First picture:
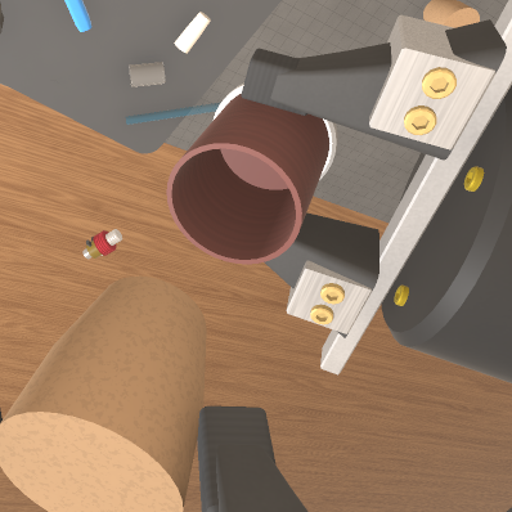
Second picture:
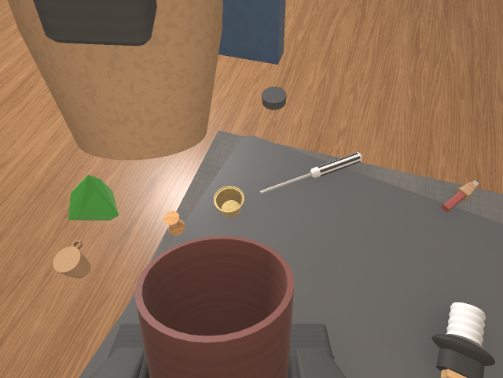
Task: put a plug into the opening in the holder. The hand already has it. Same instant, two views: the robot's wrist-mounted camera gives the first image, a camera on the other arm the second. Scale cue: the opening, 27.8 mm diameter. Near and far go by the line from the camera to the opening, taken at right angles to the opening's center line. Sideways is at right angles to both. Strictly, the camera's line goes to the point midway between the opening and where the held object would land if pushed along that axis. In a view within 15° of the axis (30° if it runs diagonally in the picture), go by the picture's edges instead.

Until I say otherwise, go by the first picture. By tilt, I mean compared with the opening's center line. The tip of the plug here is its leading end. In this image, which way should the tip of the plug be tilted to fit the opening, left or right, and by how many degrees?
Right, 7 degrees
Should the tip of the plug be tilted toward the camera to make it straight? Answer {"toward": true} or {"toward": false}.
{"toward": true}
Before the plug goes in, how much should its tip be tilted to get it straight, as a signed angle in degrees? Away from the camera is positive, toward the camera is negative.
-3°
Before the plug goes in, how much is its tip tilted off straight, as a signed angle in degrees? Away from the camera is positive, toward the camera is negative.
+3°
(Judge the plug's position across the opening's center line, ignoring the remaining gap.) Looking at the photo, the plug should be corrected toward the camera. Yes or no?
Yes
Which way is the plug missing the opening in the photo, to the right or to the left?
It's missing it to the left.
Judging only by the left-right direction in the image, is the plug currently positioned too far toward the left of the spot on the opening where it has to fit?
Yes
